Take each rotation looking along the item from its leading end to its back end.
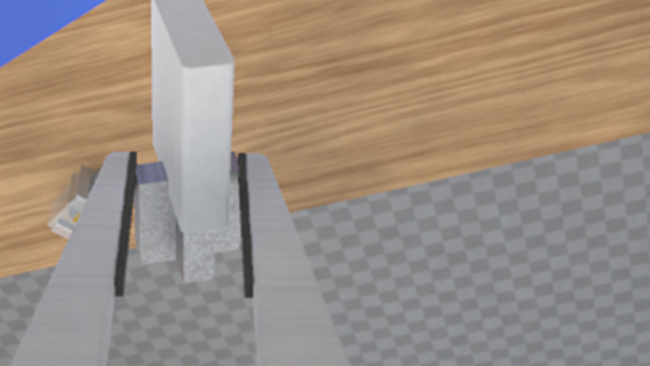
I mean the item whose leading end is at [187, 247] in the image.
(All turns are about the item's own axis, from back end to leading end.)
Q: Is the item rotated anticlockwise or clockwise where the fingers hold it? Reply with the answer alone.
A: clockwise
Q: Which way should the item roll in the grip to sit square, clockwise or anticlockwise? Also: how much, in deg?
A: anticlockwise, 14°
